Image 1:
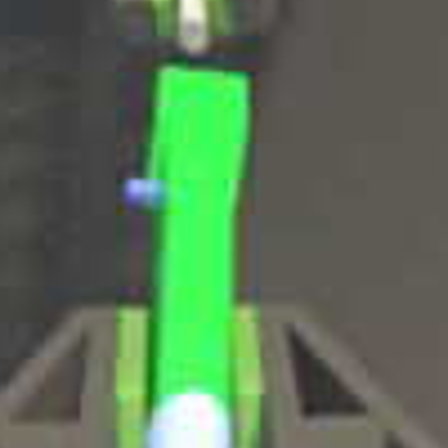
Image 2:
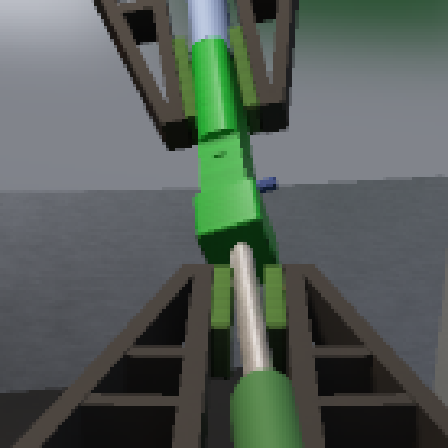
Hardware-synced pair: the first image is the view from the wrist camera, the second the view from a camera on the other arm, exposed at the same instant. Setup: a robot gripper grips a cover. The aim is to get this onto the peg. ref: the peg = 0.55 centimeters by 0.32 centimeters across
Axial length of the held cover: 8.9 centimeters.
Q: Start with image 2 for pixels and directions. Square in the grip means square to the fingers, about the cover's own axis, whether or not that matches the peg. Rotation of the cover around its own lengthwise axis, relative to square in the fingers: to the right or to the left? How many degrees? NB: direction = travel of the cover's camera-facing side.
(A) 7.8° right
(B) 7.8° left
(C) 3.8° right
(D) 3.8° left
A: B
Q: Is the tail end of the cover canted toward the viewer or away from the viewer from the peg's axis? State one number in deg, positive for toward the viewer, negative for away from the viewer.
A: 16.4
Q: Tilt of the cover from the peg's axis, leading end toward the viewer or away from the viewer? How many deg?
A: 16.4° away
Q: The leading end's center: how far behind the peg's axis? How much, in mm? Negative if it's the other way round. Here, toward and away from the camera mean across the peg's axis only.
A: 3
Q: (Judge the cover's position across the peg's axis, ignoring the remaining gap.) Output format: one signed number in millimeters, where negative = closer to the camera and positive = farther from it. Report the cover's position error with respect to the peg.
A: 3
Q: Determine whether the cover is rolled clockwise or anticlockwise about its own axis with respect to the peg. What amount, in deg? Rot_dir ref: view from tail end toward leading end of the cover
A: 17.7° clockwise
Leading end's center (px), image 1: [197, 116]
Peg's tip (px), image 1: [193, 35]
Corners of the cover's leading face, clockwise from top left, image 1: [161, 66], [246, 76], [232, 164], [149, 155]
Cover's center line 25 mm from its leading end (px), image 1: [193, 243]
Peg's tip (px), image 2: [242, 261]
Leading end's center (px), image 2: [240, 258]
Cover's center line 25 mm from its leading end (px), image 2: [228, 165]
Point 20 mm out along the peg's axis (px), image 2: [235, 215]
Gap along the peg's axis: 10 mm
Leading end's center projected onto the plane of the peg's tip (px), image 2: [243, 283]
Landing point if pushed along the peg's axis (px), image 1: [196, 54]
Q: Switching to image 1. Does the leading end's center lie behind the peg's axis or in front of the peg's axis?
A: Behind
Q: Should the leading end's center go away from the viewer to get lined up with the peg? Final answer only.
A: No
